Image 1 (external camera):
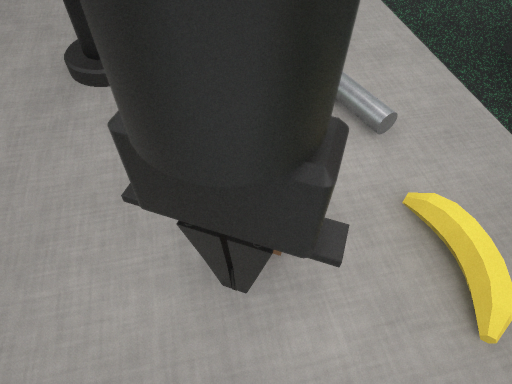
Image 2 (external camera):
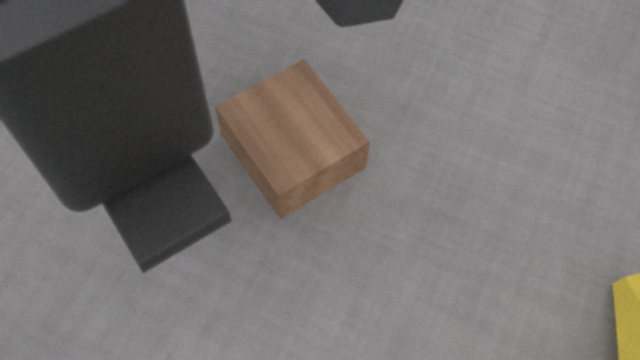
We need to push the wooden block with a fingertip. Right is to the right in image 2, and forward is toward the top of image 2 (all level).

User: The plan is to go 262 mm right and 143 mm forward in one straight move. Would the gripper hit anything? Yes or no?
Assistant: Yes
